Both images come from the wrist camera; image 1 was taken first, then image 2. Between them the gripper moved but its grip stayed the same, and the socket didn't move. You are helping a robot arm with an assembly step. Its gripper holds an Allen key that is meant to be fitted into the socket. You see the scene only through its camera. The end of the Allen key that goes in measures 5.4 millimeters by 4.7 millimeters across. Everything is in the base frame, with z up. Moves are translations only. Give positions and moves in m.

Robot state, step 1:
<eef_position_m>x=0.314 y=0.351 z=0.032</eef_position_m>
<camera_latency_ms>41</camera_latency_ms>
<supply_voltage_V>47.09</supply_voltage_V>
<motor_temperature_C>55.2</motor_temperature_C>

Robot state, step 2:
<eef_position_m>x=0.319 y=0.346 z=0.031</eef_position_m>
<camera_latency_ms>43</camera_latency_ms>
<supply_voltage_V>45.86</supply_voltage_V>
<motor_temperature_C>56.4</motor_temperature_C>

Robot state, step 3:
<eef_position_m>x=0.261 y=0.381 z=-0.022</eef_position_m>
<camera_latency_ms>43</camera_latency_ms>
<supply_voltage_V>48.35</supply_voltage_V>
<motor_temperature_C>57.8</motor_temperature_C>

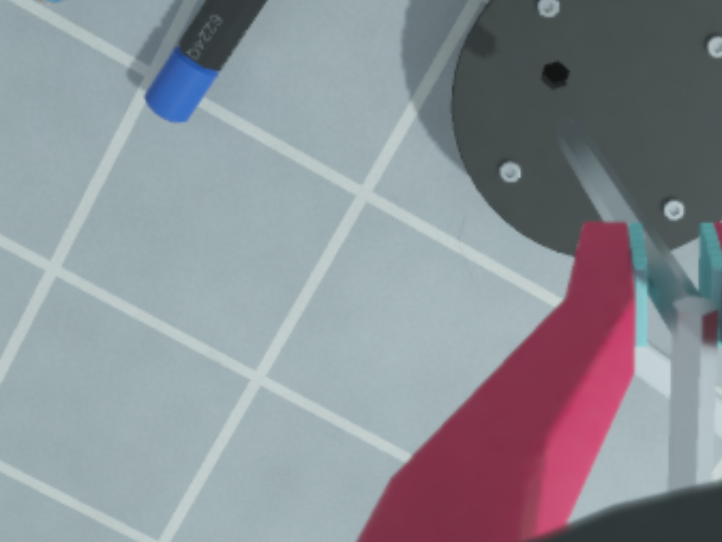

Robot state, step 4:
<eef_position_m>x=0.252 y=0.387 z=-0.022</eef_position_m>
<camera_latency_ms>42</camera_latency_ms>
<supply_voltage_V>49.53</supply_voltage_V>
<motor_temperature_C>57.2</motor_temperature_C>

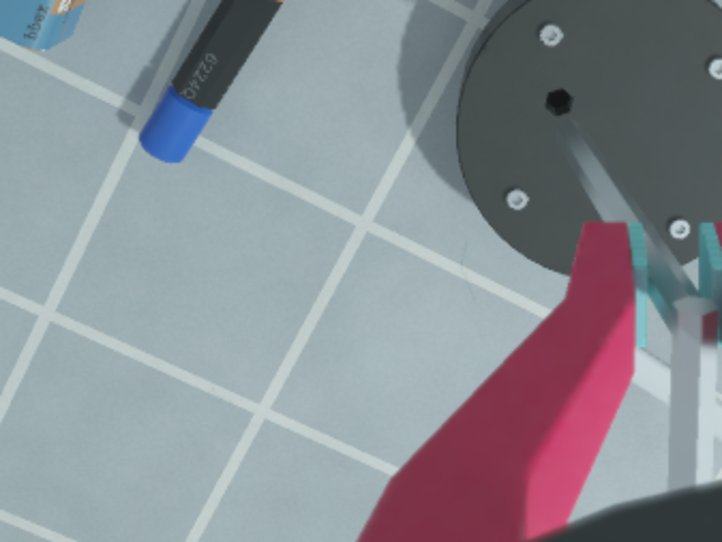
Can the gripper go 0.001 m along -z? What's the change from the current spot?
x=0.000 y=0.000 z=-0.001

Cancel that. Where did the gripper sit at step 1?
x=0.314 y=0.351 z=0.032
